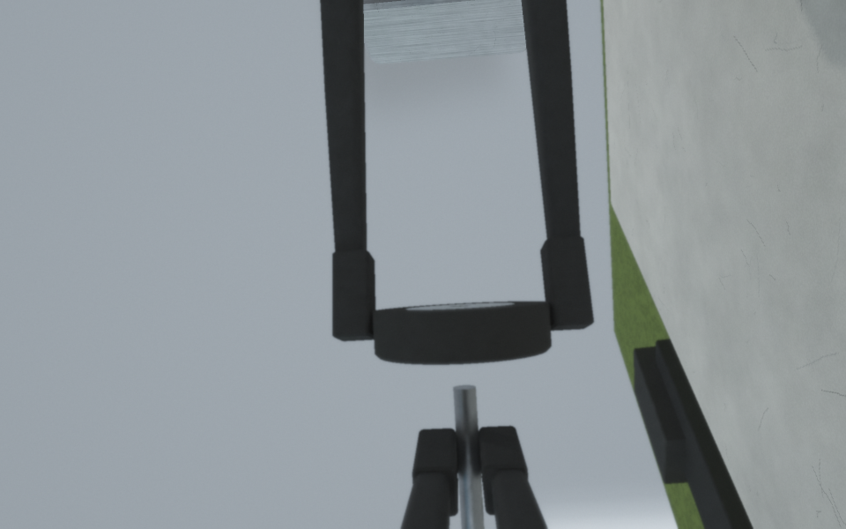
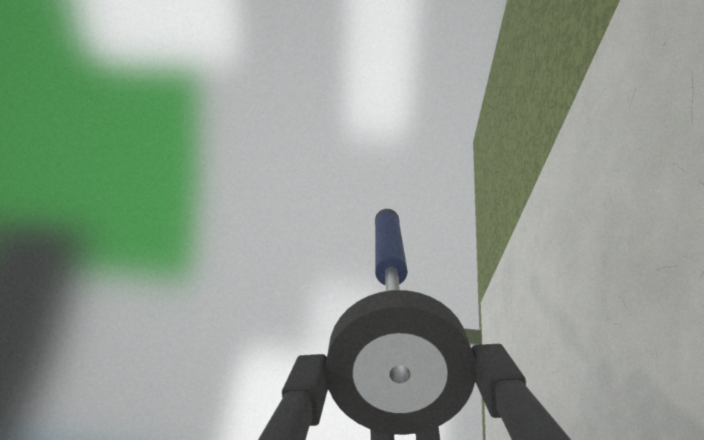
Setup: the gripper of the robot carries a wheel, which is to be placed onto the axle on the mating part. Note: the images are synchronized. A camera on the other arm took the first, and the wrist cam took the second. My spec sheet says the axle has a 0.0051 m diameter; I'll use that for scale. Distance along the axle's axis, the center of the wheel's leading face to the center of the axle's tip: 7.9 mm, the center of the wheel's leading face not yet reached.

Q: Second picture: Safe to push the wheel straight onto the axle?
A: Yes. It's lined up and straight, so push it straight on.
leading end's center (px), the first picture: x=462, y=351
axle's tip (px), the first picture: x=464, y=387
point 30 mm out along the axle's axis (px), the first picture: x=456, y=253
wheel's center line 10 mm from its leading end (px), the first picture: x=459, y=307
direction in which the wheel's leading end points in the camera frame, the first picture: [0.05, 1.00, -0.04]
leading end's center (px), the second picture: x=397, y=351
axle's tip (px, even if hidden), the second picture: x=396, y=335
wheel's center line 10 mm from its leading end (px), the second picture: x=399, y=373
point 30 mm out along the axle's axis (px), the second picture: x=402, y=407
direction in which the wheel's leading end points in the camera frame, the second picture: [0.05, -0.30, 0.95]
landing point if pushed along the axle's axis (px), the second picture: x=396, y=335
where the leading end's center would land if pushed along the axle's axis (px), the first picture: x=464, y=387
